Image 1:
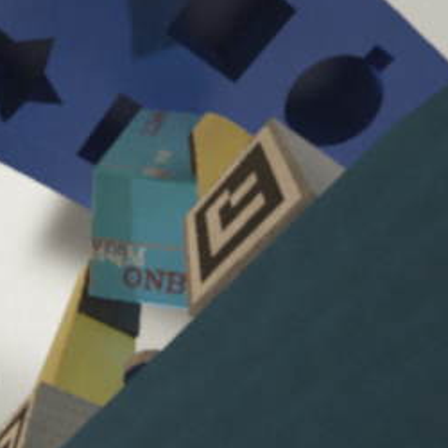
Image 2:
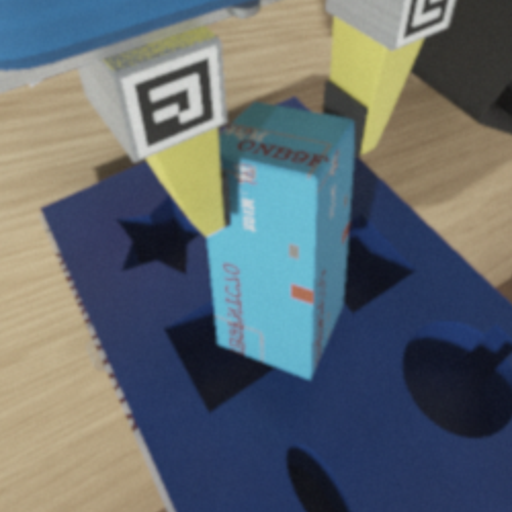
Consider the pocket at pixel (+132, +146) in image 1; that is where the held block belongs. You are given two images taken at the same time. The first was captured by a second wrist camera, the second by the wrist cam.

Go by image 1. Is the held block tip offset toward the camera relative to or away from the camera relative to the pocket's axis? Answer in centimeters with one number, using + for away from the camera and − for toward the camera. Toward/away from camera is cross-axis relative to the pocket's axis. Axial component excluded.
-0.44
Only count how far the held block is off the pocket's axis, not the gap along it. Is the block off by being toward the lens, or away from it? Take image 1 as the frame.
Toward the lens, 4.4 mm.
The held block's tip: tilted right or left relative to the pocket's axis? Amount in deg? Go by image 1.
7° right
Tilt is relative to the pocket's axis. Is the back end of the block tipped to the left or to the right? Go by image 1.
left
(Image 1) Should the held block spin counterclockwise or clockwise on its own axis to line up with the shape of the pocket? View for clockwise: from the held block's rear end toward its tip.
Clockwise
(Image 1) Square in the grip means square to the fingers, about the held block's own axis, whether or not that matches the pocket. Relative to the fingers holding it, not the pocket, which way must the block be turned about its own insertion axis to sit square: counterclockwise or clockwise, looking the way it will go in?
Clockwise
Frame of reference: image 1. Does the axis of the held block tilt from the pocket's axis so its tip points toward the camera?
No
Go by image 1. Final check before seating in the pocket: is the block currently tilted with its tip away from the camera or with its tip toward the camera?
It is tilted with its tip 15° away from the camera.
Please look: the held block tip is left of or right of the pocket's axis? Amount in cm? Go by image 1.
1.62 cm right
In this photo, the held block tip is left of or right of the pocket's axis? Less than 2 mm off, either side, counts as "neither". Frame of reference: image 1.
Right
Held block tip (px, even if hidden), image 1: (180, 154)
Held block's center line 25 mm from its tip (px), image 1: (175, 179)
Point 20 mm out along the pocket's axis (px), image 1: (131, 177)
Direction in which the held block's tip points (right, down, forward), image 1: [0.10, -0.33, 0.94]
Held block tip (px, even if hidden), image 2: (283, 325)
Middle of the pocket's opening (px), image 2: (227, 342)
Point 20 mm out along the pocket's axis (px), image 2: (224, 313)
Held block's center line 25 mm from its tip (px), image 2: (282, 260)
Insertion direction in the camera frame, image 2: [-0.02, 0.69, 0.73]
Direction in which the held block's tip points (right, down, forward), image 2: [0.02, 0.86, 0.50]
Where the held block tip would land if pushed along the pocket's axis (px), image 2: (281, 345)
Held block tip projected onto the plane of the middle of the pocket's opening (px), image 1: (177, 133)
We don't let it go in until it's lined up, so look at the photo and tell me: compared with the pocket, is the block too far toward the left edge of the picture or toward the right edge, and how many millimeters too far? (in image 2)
Toward the right edge, 16.7 mm
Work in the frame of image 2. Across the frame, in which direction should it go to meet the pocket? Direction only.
left
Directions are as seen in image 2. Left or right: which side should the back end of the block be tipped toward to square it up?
Right
